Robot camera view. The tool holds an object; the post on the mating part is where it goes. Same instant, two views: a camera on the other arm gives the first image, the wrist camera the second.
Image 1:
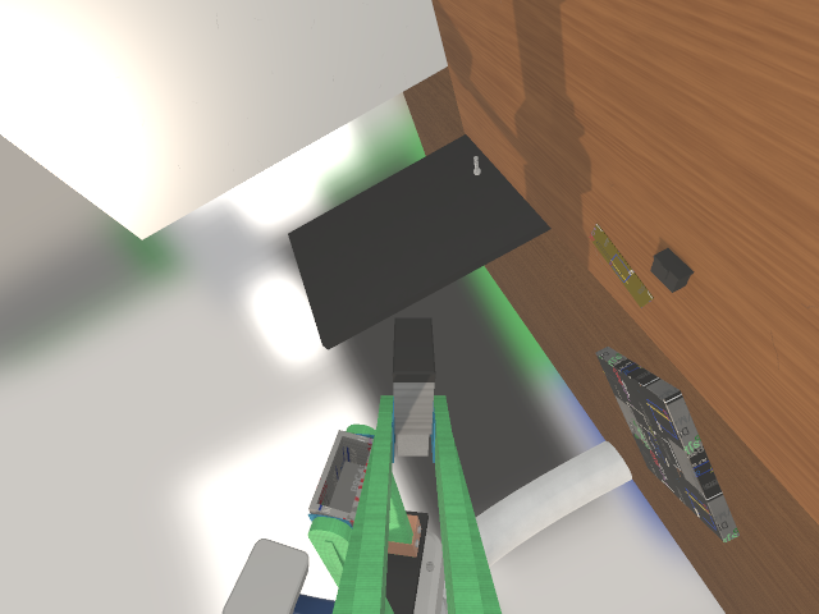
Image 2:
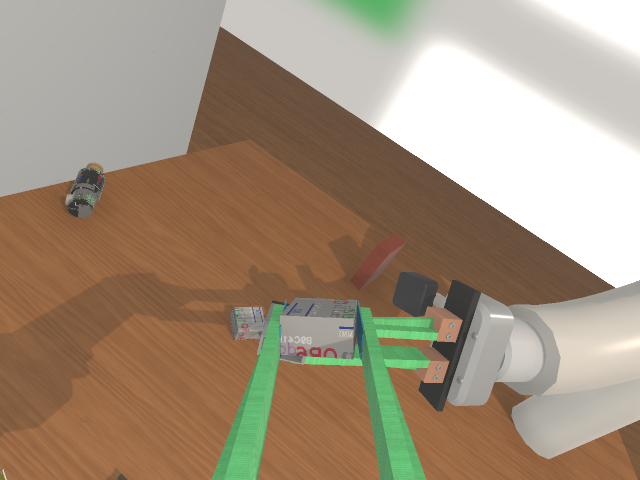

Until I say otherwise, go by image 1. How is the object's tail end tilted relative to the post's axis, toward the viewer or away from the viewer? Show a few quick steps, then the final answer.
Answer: Leading end at (345, 472)
30 mm back along its center line: (348, 497)
If it were straight, that would be at (351, 509)
The difference has a component of 11.5 px away from the viewer
At about 2.19 px/mm, that's 11.5 / 2.19 = 5.3 mm
Its tail end leans asin(5.3 / 30) = 10° that way, so its leading end points toward the viewer
So: away
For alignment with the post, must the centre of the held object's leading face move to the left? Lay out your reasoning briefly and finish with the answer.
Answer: Leading end at (345, 472), post at (412, 427)
Gap along the axis ≈ 3.5 mm
Pushed straight on, it lands at (345, 467)
Its miss has a component of 70.0 px to the left
Scale that way ≈ 2.42 px/mm
Offset = 70.0 / 2.42 = 28.9 mm
So: no
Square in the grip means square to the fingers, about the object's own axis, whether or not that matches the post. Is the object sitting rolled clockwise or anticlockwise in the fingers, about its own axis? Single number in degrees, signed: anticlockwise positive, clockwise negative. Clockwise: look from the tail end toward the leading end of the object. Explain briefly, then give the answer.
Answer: Across its leading end, its midline runs from (324, 466) to (367, 478)
Square in the fingers, that would run from (324, 467) to (367, 477)
So it's rolled about 2° anticlockwise
So: 2
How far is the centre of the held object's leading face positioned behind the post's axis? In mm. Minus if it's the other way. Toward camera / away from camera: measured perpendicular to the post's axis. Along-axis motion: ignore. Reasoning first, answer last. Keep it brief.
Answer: Image 1: leading end at (345, 472), post at (412, 427)
Image 2: leading end at (326, 315), post at (282, 349)
Let g be the gap along the axis, d the offset away from image 1's camera, and s the offset to the right in image 1
s ≈ -28.9 mm
In image 1 it looks 17.6 mm out along the axis: 0.58 g - 0.8 d - 0.11 s = 17.6
In image 2 it looks 18.6 mm across the axis (right is positive): -0.99 d - 0.11 s = 18.6
Solving: g = 3.4 mm, d = -15.6 mm
So: -15.6
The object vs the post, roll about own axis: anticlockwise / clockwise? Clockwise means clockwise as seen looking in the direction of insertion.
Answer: anticlockwise
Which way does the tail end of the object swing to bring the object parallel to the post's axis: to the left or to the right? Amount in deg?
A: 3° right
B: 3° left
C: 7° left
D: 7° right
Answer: A
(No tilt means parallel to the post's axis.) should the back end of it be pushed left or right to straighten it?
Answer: right
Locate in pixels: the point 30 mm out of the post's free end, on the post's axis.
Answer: (412, 466)
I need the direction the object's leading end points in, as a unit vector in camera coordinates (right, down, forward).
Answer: [0.06, -0.68, -0.73]
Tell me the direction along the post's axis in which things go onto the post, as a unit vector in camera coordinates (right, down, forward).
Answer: [0.00, -0.79, -0.61]
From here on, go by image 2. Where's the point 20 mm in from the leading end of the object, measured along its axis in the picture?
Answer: (320, 328)
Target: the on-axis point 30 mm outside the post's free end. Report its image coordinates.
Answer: (275, 382)
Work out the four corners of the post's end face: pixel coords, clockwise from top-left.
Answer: (261, 334), (308, 345), (303, 364), (256, 354)
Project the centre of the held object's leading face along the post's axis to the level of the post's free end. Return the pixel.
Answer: (325, 312)
